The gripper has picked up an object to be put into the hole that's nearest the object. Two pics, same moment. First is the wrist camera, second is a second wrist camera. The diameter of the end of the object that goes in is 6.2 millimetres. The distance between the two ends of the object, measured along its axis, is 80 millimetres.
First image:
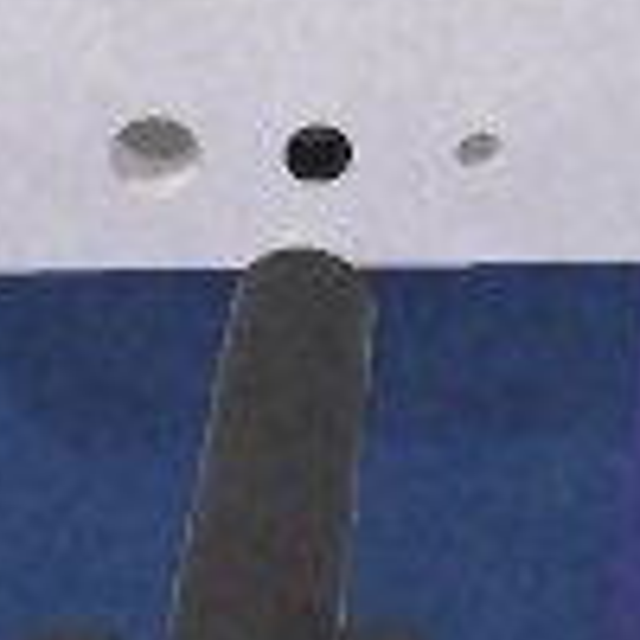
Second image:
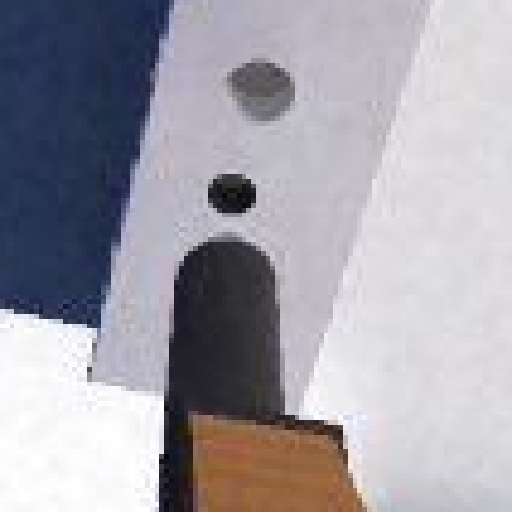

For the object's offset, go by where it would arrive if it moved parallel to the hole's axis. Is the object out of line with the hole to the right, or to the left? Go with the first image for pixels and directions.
left
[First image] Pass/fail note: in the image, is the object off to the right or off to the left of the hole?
Off to the left
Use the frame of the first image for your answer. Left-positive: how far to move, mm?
-1.4 mm
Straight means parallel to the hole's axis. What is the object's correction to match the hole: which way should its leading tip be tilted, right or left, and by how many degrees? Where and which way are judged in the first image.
Left, 7 degrees
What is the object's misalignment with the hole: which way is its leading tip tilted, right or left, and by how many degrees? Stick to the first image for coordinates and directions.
Right, 7 degrees
